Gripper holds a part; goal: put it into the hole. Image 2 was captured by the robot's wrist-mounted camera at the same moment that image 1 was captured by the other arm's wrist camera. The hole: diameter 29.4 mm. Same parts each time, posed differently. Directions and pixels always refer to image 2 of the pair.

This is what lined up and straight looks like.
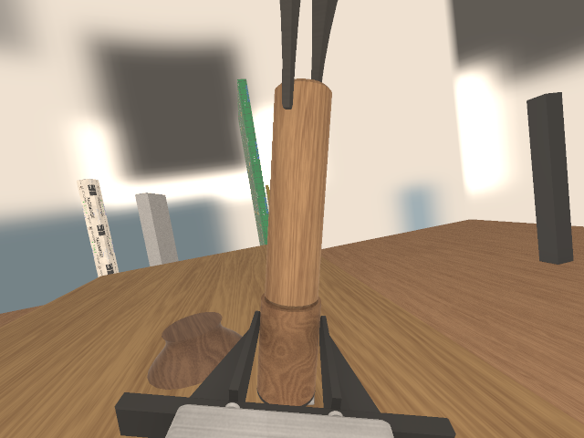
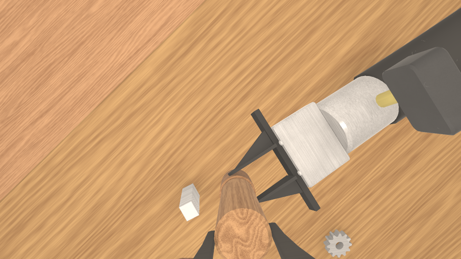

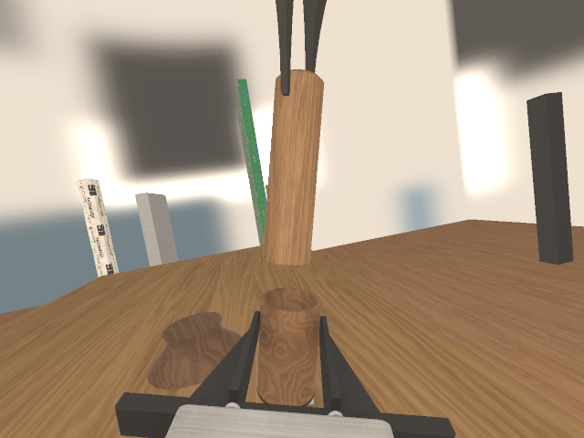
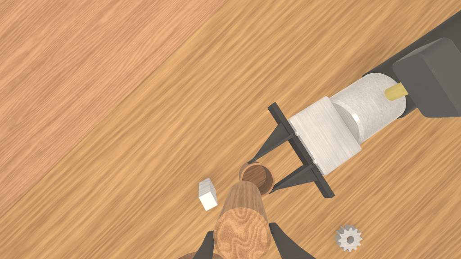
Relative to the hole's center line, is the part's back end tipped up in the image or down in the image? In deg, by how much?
down, 1 degree
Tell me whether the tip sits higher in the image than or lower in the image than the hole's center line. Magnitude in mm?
lower, 13 mm
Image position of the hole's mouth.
(257, 180)

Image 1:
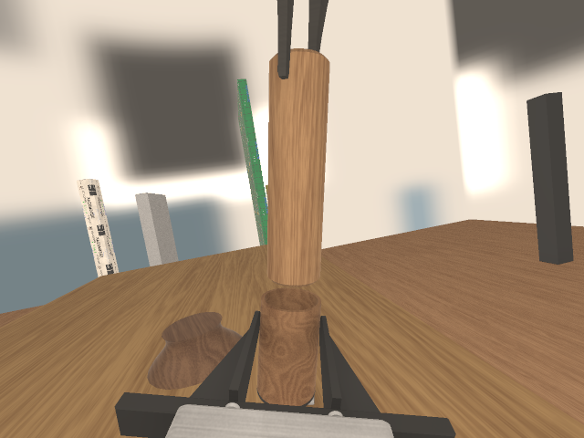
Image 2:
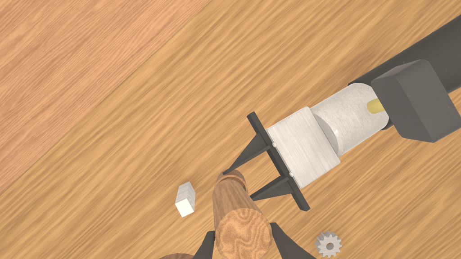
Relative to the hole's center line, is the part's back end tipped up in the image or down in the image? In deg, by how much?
up, 1 degree
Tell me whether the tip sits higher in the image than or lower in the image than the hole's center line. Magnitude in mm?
0 mm
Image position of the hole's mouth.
(230, 192)

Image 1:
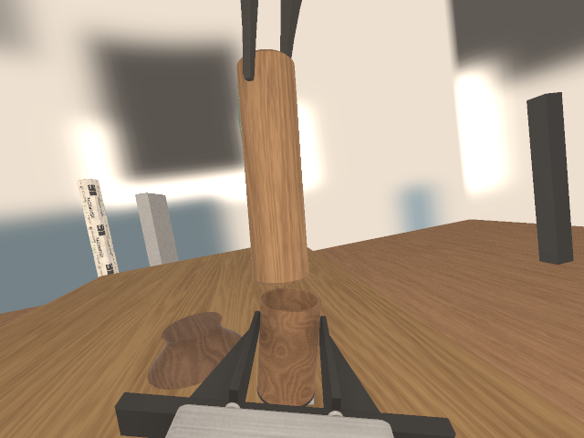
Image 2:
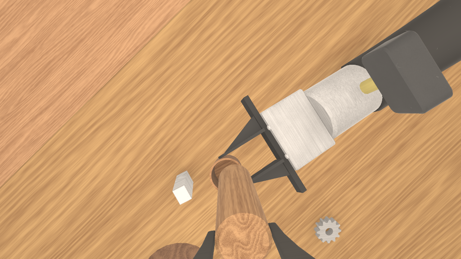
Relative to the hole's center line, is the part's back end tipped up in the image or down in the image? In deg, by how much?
down, 8 degrees
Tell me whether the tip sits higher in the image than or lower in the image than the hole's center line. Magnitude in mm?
lower, 2 mm
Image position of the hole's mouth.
(226, 175)

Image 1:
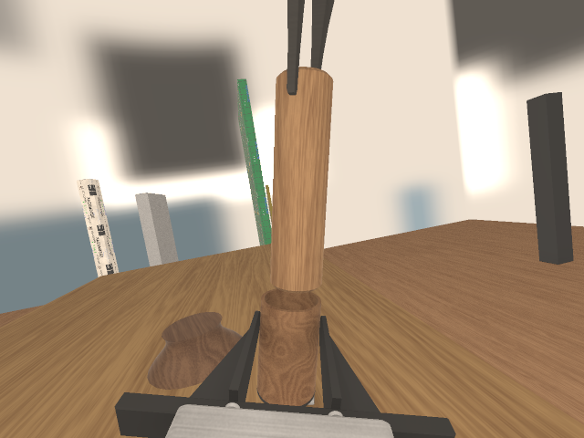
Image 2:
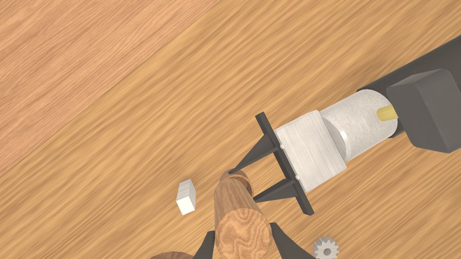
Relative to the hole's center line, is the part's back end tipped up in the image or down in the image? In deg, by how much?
0 degrees
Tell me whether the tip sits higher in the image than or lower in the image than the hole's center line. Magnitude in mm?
0 mm
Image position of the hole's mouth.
(236, 192)
